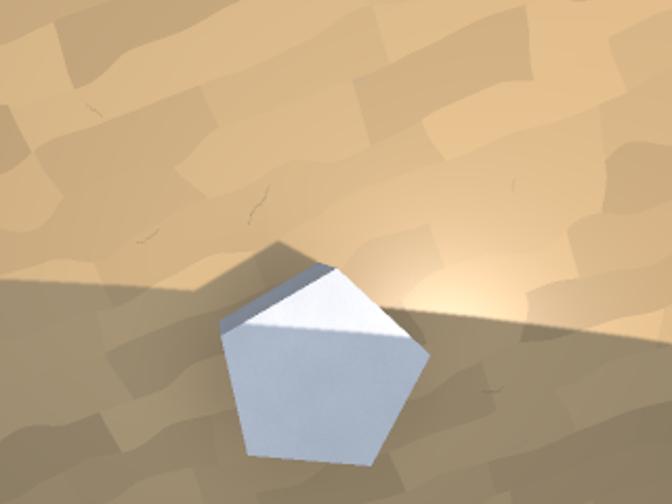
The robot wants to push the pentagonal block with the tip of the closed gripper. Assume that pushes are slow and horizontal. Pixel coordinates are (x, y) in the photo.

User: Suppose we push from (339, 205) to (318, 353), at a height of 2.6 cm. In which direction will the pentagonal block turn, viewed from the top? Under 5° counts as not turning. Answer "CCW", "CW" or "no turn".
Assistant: no turn
